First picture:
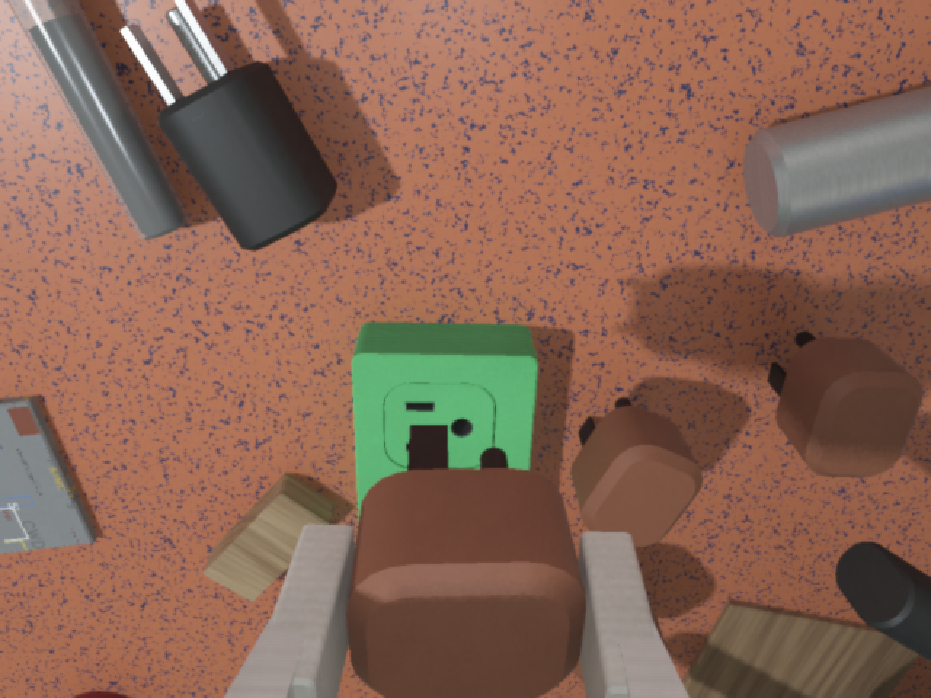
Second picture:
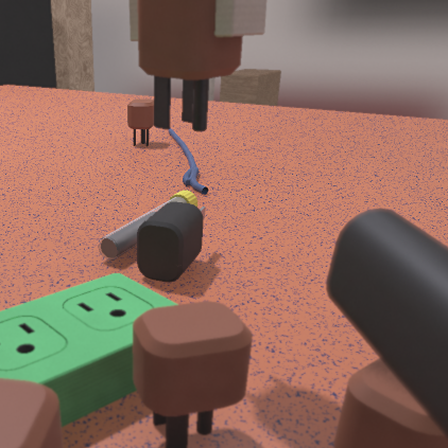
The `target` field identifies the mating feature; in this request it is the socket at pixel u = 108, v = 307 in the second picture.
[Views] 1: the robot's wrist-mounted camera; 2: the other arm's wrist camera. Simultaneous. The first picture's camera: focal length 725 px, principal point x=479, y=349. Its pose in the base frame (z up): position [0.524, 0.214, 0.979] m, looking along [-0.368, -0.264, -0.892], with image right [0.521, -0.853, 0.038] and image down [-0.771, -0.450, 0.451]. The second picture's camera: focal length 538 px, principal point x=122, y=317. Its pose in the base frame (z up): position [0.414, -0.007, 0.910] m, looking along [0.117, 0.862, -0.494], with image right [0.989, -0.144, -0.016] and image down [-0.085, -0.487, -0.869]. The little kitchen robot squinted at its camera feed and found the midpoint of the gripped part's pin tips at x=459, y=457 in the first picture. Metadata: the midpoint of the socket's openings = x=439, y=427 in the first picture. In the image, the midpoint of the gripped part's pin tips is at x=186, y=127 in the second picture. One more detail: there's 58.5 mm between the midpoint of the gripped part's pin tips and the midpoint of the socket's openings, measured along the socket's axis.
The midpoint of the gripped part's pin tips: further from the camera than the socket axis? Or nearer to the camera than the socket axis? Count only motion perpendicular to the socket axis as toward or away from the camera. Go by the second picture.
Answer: further

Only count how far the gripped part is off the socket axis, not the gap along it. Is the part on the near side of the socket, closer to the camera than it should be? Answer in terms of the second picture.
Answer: No

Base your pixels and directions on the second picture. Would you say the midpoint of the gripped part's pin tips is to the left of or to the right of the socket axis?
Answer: right

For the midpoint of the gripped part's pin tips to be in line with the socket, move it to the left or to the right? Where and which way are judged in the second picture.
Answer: left

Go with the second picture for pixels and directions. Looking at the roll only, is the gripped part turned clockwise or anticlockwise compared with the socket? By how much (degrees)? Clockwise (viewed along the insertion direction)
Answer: anticlockwise, 1 degree
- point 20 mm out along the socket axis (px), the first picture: x=438, y=473
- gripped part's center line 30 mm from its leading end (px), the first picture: x=465, y=591
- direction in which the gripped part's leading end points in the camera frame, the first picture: [-0.05, -0.48, 0.88]
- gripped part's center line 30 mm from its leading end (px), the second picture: x=189, y=25
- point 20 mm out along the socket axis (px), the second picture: x=106, y=255
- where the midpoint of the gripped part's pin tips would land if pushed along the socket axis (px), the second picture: x=180, y=285
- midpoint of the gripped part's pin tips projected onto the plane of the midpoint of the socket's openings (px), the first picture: x=456, y=317

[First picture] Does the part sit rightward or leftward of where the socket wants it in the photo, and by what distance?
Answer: Rightward, 4.1 mm
